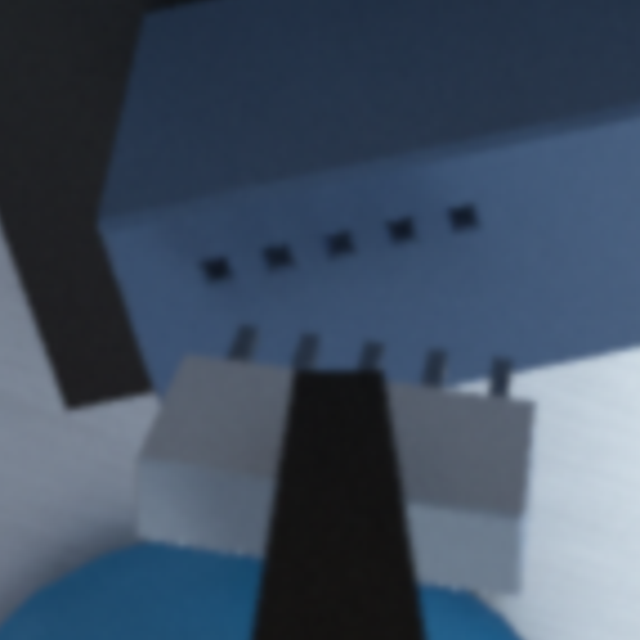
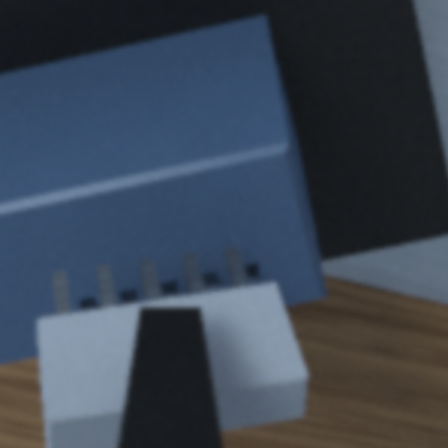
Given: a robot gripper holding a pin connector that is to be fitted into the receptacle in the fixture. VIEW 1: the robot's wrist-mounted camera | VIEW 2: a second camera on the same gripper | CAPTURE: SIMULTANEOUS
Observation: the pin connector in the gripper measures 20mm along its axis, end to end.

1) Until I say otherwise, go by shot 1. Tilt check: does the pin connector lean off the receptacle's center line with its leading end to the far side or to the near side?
far side

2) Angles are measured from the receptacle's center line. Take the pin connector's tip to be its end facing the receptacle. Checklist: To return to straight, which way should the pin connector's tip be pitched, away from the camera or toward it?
The tip should be pitched 8° toward the camera.

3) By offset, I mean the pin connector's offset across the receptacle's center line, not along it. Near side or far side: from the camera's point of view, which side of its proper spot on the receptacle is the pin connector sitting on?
Far side

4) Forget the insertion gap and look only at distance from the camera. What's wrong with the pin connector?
Too far from the camera.

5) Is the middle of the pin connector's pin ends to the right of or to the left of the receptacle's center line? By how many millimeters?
right, 2.6 mm

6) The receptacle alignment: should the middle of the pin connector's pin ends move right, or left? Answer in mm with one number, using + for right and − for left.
-2.6

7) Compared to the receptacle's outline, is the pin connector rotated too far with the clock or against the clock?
with

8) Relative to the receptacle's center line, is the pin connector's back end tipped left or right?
left

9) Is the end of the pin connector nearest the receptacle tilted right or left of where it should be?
right
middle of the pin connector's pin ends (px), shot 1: [374, 350]
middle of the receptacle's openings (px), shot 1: [339, 245]
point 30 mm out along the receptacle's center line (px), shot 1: [339, 566]
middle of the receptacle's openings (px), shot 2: [170, 290]
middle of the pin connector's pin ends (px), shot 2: [146, 264]
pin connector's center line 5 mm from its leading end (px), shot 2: [153, 298]
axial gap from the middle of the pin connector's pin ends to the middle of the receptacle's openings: 3.7 mm
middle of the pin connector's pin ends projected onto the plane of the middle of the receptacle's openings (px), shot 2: [147, 242]
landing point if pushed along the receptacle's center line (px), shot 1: [373, 317]

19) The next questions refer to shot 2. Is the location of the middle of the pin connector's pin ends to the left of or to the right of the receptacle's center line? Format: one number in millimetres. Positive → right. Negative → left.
-2.9

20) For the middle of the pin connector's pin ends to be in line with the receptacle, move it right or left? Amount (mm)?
right, 2.9 mm
